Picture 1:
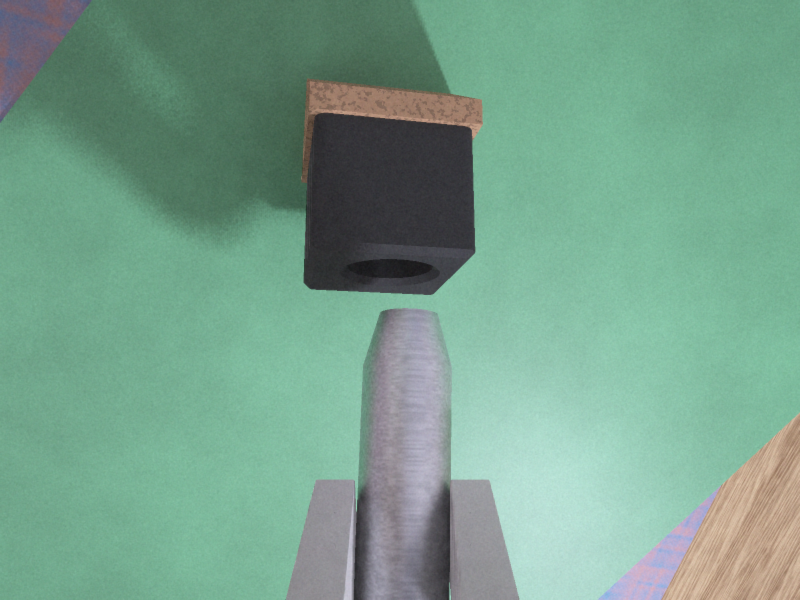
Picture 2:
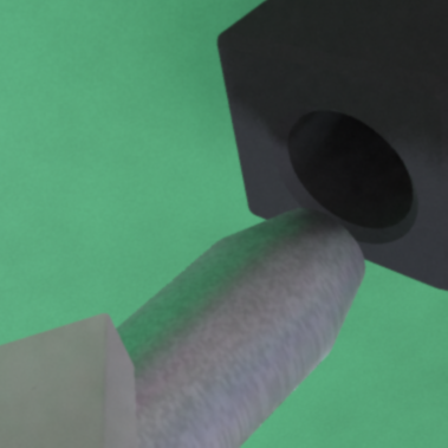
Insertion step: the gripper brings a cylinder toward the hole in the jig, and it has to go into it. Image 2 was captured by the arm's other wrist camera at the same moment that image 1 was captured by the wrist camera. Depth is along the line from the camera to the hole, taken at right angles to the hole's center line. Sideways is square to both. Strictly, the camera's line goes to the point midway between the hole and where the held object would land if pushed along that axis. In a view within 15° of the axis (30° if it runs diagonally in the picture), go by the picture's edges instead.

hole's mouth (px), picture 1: x=389, y=273
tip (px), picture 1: x=408, y=314
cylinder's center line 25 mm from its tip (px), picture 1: x=406, y=414
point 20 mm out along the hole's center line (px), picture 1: x=389, y=348
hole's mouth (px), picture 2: x=340, y=177
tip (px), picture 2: x=322, y=248
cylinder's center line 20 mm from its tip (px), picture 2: x=238, y=327
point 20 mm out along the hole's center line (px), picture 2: x=263, y=250
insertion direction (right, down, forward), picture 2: [0.72, -0.54, 0.43]
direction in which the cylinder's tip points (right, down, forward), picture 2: [0.73, -0.52, 0.44]
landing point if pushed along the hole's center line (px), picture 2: x=365, y=205
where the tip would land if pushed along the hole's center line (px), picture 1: x=408, y=270
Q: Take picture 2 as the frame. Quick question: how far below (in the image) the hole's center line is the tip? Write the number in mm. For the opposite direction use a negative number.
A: 6
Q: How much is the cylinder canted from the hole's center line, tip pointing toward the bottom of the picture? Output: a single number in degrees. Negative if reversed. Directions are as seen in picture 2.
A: 1.3
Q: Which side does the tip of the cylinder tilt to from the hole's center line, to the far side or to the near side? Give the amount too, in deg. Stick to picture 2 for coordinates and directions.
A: far side, 1.0 deg
